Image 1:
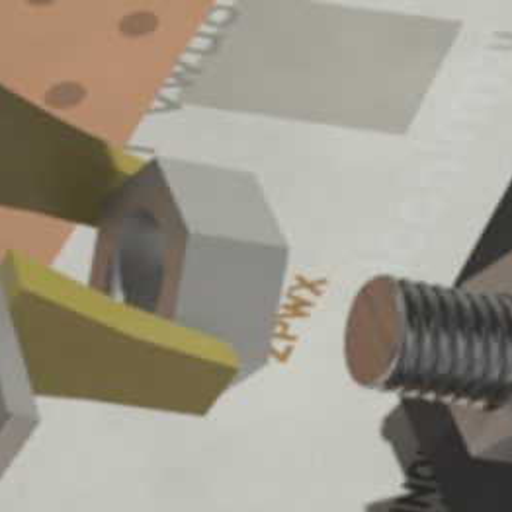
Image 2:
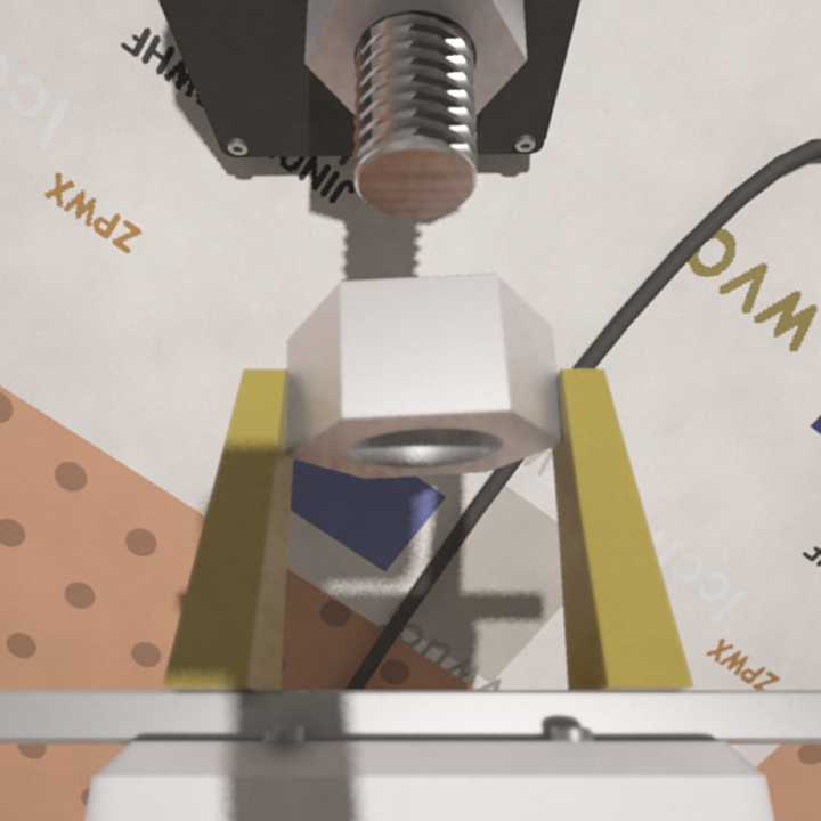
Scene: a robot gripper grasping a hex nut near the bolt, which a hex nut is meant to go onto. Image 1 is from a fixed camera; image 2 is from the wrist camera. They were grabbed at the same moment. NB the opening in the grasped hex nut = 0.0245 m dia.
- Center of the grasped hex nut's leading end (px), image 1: x=233, y=288
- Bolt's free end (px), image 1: x=370, y=331
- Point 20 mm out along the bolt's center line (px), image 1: x=279, y=315
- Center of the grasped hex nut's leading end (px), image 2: x=419, y=331
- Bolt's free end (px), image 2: x=415, y=186
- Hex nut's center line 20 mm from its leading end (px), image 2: x=425, y=447
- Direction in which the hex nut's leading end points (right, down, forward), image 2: [-0.05, -0.95, 0.30]
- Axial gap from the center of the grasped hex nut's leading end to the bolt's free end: 31.8 mm
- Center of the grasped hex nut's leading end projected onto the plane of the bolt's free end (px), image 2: x=418, y=169
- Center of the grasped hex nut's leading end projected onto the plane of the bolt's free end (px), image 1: x=381, y=314
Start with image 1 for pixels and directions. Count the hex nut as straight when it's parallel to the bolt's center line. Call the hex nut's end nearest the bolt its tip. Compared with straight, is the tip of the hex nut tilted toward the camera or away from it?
The tip is tilted 2° away from the camera.
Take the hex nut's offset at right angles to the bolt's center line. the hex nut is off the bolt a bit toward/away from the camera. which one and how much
toward, 3.4 mm
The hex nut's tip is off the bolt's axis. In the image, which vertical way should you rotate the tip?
Down
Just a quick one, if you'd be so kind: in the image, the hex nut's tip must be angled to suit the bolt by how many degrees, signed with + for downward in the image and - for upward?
+2°
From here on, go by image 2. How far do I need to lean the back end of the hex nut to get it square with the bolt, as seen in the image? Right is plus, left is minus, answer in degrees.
-3°
